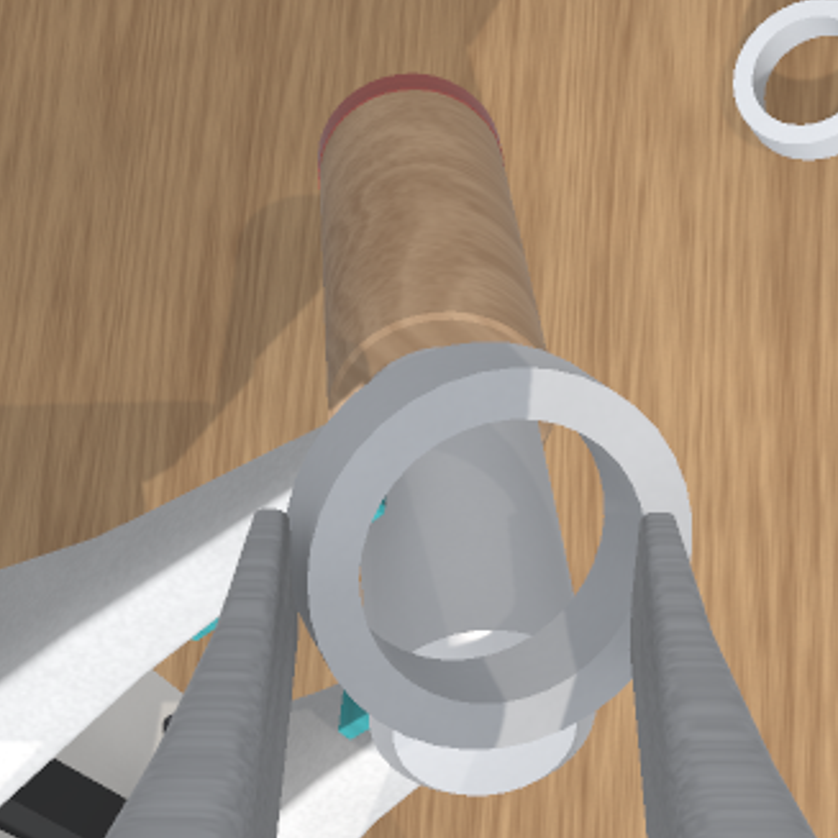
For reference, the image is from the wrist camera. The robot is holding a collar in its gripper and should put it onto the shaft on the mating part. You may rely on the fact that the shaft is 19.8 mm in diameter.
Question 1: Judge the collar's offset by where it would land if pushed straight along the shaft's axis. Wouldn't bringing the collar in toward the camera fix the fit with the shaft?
No
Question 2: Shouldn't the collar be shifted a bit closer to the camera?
No
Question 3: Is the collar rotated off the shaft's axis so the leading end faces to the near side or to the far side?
Far side
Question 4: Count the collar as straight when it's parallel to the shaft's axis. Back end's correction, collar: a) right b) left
b
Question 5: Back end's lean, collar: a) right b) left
a
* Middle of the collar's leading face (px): [471, 527]
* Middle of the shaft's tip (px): [485, 732]
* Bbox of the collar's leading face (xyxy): [283, 340, 646, 702]
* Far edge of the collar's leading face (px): [506, 692]
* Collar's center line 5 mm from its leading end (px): [493, 551]
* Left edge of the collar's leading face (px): [285, 573]
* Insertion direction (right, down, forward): [-0.07, -0.59, 0.80]
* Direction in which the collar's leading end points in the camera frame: [-0.29, -0.30, 0.91]
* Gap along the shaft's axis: 0.53 cm
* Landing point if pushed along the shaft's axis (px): [465, 484]
